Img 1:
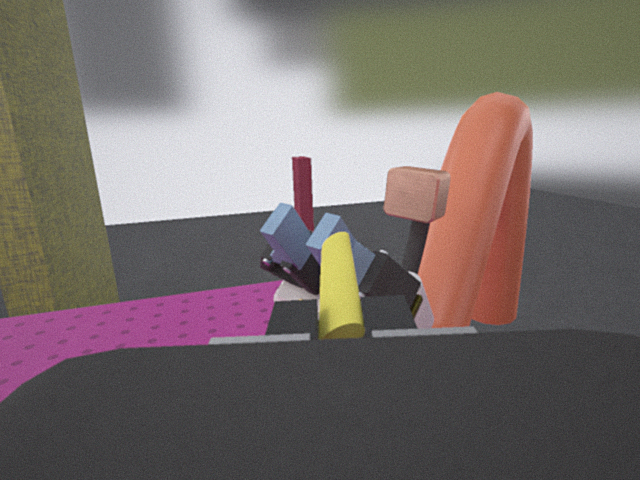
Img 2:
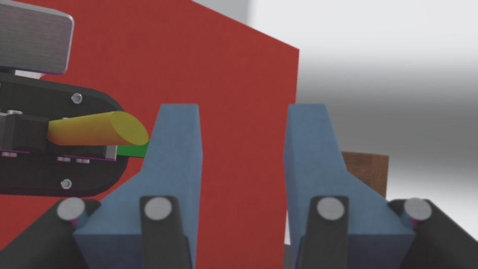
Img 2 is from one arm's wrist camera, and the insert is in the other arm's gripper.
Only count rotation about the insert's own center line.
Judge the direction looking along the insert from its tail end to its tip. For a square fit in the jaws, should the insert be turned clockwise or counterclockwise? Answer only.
clockwise
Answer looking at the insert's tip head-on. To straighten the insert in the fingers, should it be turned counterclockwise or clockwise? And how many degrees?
counterclockwise, 30°
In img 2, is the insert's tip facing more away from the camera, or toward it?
toward
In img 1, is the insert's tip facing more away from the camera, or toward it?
away
